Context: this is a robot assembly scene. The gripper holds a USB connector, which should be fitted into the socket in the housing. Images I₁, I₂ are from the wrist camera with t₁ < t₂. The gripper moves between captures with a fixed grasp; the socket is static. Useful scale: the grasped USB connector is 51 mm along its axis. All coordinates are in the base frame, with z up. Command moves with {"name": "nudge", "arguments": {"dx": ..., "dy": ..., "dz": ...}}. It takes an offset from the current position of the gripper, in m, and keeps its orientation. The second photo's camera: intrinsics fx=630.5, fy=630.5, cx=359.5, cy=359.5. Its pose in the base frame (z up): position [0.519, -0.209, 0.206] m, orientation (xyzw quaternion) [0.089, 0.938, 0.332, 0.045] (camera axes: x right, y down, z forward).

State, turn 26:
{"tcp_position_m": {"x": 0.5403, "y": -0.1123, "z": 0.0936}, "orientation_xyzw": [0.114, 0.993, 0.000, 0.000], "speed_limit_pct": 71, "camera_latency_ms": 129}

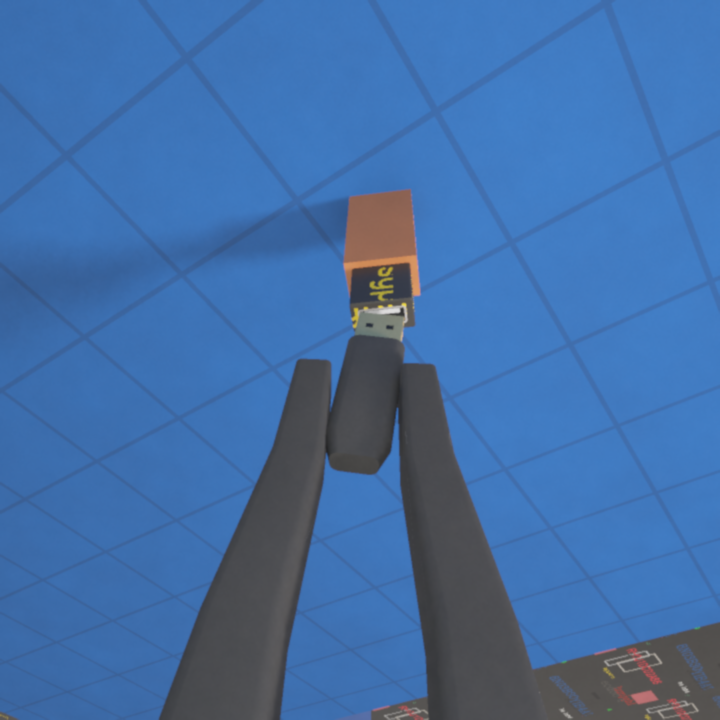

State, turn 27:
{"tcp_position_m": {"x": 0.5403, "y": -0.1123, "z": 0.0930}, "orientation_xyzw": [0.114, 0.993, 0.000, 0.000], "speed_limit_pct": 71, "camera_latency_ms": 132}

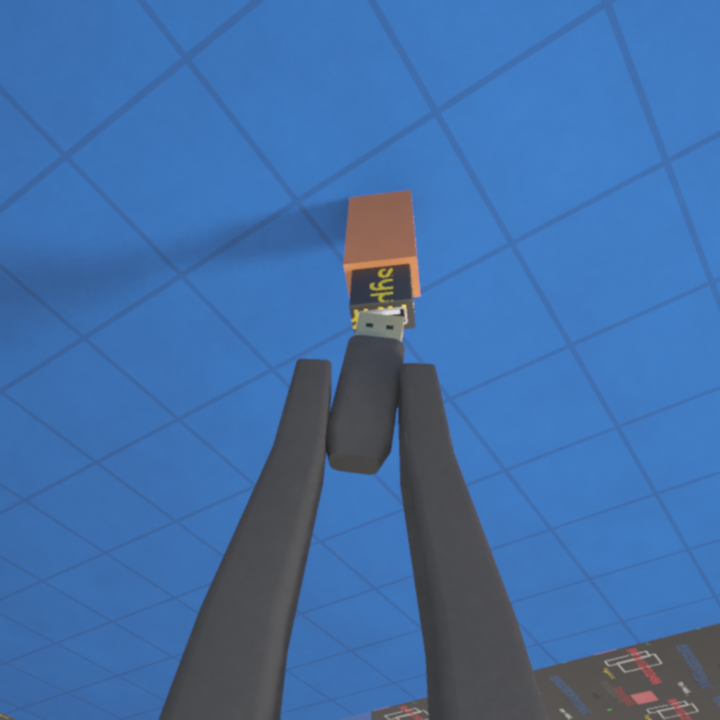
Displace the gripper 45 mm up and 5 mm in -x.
{"name": "nudge", "arguments": {"dx": -0.0050, "dy": 0.0000, "dz": 0.0450}}

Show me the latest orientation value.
[0.114, 0.993, 0.000, 0.000]
